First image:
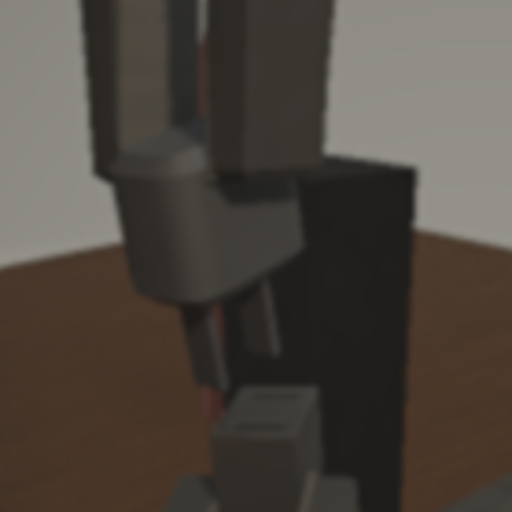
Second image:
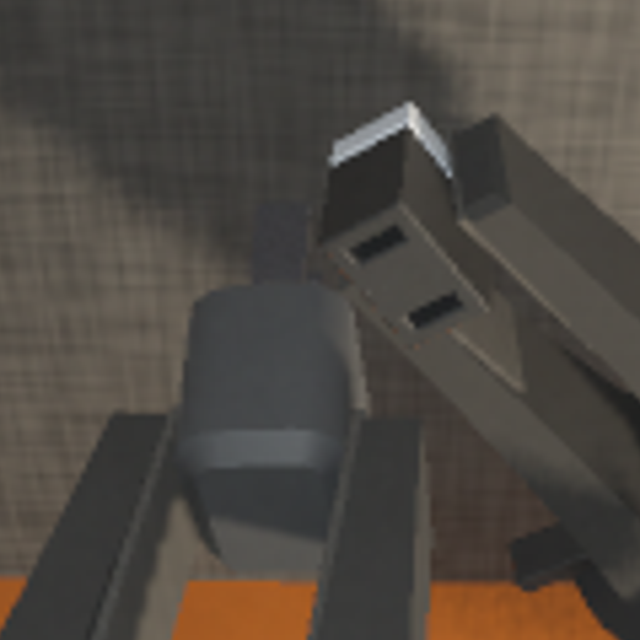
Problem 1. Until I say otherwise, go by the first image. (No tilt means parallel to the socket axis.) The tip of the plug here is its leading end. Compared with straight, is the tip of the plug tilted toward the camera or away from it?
The tip is tilted 8° away from the camera.

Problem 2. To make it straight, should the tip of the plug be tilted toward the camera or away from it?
The tip should be tilted 8° toward the camera.

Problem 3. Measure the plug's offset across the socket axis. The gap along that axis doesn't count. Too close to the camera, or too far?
Too far.

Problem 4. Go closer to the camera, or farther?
Closer.

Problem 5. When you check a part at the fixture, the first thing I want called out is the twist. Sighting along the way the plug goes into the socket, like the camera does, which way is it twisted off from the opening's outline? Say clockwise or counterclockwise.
clockwise

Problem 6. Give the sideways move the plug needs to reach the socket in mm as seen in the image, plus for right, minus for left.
+4 mm

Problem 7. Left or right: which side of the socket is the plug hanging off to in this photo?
left

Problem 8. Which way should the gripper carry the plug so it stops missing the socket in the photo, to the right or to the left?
It should carry it to the right.

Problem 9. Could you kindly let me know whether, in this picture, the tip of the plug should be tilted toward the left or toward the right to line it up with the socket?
The tip should be tilted toward the left.

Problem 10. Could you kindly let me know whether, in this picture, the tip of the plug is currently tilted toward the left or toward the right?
The tip is tilted toward the right.

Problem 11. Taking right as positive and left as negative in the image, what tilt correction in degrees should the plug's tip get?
-6°
